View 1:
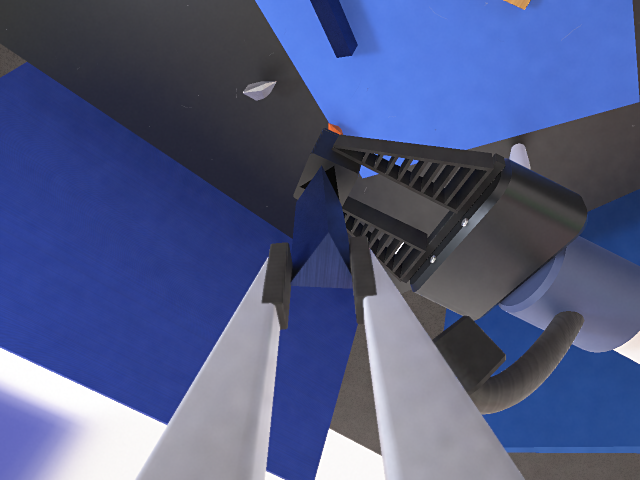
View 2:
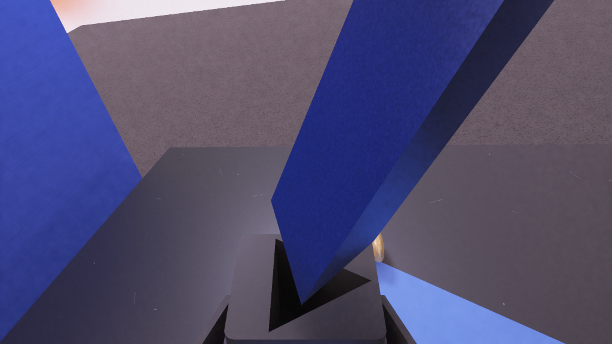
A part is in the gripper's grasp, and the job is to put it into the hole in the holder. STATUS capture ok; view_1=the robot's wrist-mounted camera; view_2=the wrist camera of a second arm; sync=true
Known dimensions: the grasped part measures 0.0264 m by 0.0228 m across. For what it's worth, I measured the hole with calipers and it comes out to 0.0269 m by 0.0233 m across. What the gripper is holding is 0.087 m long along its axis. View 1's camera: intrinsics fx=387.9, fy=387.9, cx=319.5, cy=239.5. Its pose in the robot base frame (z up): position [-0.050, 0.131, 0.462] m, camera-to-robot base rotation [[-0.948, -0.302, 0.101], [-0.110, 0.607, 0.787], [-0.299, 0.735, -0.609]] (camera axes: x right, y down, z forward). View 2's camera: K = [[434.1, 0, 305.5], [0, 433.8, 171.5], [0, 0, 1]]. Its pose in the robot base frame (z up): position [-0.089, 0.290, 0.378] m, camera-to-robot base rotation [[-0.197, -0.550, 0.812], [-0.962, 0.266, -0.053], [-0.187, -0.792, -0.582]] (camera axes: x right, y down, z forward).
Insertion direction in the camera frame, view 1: [0.21, -0.63, 0.74]
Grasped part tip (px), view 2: (316, 245)
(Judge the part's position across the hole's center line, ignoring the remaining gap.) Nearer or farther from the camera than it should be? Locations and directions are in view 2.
farther
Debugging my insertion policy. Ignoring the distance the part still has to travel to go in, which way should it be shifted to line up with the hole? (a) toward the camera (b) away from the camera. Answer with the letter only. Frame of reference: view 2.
a
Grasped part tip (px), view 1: (319, 191)
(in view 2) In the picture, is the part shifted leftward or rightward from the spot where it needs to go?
It's shifted rightward.
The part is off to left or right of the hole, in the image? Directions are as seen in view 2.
Right
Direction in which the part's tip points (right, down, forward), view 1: [-0.02, -0.44, 0.90]
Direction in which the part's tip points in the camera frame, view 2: [-0.31, 0.67, 0.68]
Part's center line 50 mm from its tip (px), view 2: (428, 56)
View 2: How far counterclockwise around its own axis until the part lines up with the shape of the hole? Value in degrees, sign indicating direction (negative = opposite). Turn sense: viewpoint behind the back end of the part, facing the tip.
-18
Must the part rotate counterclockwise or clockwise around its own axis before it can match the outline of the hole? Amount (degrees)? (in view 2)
Clockwise, 18°
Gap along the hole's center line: 10.2 mm
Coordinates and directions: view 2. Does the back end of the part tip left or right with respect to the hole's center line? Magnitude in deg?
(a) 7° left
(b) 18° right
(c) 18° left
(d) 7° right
b
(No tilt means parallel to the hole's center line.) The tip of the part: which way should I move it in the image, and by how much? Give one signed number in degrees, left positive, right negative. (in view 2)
-18°
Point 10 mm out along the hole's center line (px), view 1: (320, 195)
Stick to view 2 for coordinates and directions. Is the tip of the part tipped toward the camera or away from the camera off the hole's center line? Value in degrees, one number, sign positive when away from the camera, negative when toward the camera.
+7
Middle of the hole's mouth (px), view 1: (324, 186)
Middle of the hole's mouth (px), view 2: (305, 280)
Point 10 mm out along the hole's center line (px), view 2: (305, 251)
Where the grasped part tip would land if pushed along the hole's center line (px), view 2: (315, 275)
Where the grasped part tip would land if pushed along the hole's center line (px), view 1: (323, 182)
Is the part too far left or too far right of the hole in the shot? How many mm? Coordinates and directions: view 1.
Left, 1.5 mm
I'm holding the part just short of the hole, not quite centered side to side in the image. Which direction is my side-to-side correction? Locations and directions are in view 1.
Rightward.
